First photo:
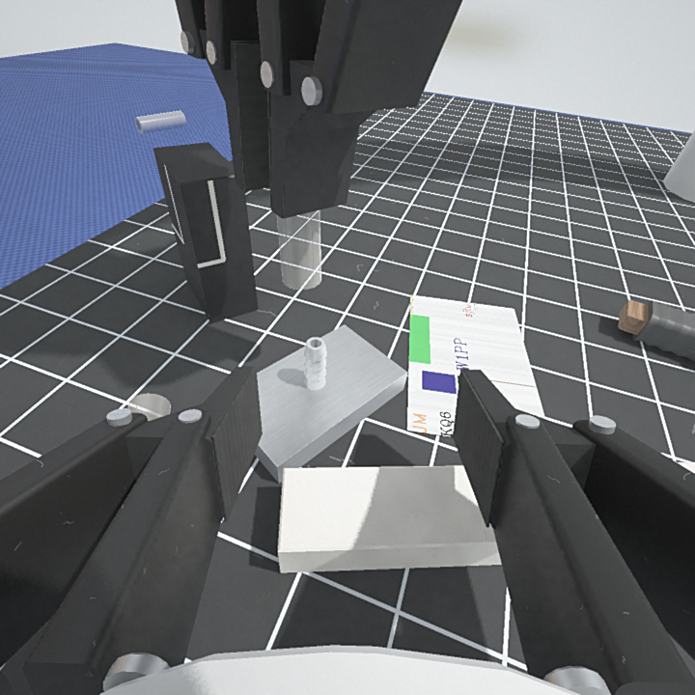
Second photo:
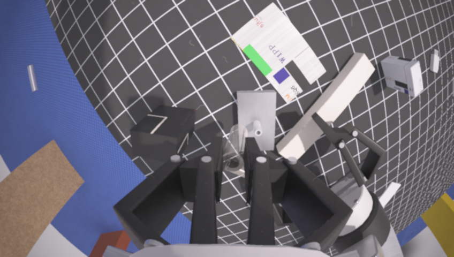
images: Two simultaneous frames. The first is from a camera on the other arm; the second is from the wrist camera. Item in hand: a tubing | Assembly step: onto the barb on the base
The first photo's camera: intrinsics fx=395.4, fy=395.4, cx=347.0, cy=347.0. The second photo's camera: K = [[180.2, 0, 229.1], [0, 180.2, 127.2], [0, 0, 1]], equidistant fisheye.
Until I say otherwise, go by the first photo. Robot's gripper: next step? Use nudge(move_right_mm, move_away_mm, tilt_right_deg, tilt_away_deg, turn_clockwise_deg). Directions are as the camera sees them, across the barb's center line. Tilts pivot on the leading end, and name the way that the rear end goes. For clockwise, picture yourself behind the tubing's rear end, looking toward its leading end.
nudge(4.7, -18.0, 2, -6, 0)
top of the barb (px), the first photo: (315, 343)
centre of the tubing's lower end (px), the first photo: (302, 280)
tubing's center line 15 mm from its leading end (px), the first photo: (299, 239)
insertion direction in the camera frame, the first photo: [-0.07, 0.72, 0.69]
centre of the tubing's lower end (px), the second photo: (239, 131)
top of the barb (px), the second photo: (258, 132)
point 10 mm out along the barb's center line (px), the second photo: (259, 138)
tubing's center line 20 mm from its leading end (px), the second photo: (236, 143)
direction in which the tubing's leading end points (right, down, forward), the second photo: [0.14, -0.38, 0.91]
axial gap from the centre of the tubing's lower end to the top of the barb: 13 mm
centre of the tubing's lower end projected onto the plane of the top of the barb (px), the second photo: (238, 125)
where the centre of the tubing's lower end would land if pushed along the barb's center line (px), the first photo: (302, 309)
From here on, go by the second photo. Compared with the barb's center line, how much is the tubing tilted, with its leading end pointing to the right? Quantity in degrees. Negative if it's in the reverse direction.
6
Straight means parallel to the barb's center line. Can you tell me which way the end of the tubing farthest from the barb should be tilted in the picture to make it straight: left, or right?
Right
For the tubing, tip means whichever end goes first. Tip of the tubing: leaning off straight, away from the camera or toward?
Away
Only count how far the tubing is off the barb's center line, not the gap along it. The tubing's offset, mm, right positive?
-16 mm
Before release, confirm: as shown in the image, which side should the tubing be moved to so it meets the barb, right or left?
Right
